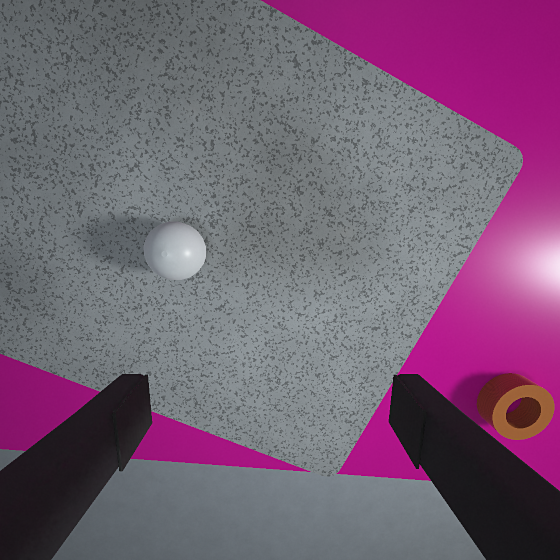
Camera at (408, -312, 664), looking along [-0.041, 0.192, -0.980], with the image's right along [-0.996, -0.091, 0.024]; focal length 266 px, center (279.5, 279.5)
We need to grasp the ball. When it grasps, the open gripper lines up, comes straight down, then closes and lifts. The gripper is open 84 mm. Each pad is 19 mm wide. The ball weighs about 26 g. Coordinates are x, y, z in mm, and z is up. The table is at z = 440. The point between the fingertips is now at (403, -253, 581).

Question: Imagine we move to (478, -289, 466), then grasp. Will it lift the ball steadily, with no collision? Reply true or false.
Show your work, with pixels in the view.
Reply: Open fingertips: (118, 248) and (233, 249)
Their height above the table: 26 mm
Way in: clear.
The fingers overlap it by 18 mm from their tips.
Width at the pads: 42 mm
Once gripped, the pads press on it about 10° from head-on.
Weight: about 26 g
Center of mass: (176, 251), 2 mm horizontally from the middle of where it's gripped
The pads can hold that.
Answer: true
